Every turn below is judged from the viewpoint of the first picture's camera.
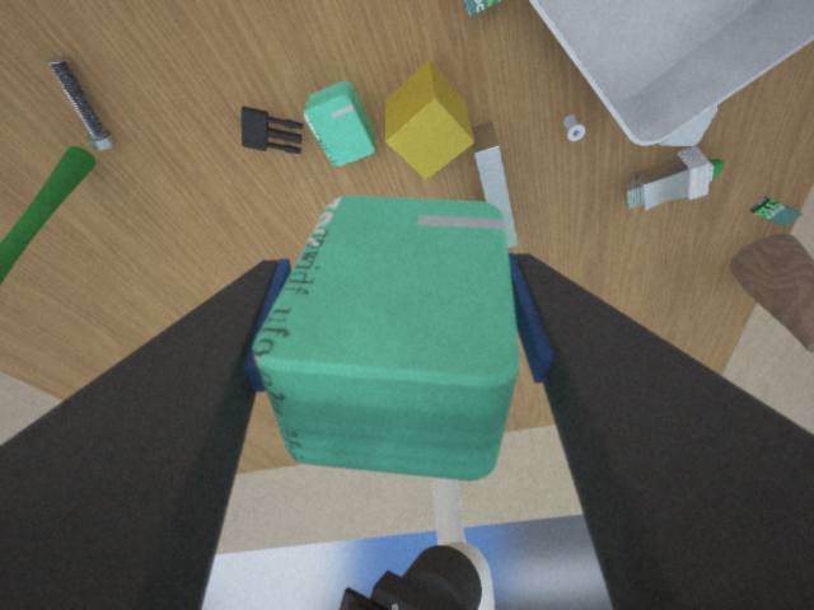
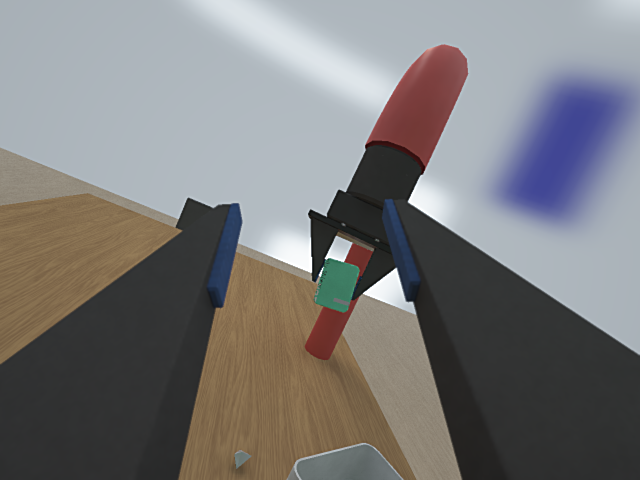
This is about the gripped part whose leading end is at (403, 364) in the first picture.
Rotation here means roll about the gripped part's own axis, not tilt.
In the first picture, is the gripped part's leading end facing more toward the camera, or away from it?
away

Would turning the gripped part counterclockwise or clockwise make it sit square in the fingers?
counterclockwise
